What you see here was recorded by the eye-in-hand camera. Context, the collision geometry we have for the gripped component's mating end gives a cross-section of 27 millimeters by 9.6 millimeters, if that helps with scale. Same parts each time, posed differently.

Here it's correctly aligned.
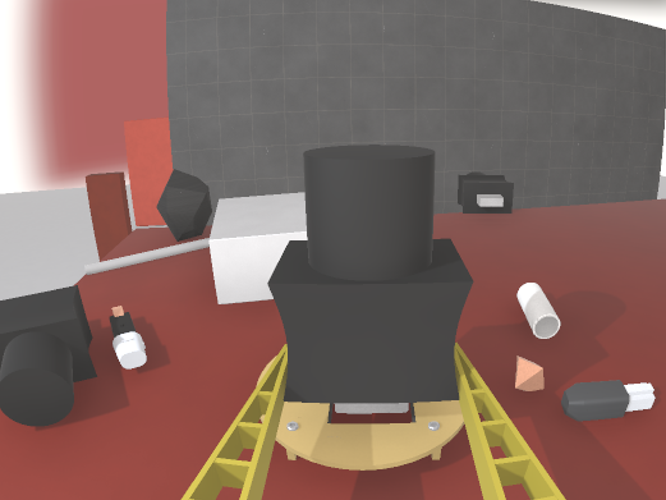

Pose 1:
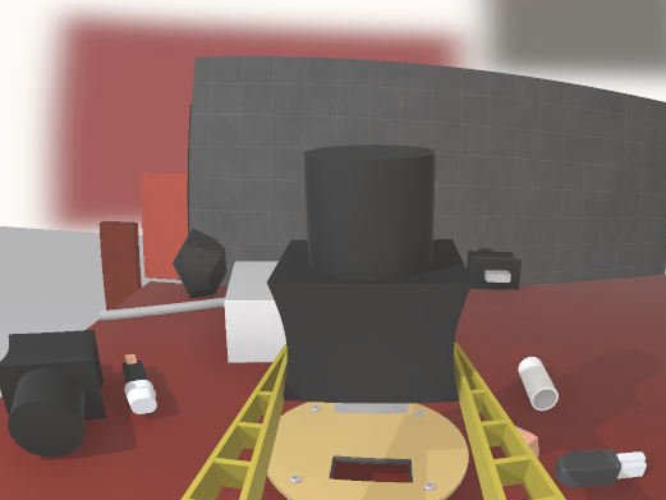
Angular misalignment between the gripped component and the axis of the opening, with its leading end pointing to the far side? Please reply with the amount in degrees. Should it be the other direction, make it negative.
9.5
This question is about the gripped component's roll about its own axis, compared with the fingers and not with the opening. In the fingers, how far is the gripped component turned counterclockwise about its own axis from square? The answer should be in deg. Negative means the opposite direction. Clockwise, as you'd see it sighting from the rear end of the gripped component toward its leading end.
-1.5
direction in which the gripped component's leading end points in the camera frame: [0.01, 0.97, 0.25]

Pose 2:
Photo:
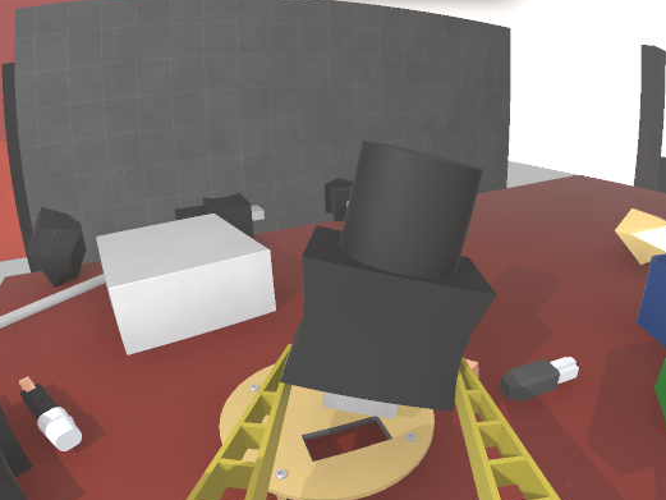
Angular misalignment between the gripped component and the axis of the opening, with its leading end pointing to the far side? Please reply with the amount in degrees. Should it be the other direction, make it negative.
-3.4
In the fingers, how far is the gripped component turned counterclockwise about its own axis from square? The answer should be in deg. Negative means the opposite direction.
0.5
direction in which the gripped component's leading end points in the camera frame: [-0.22, 0.96, 0.18]
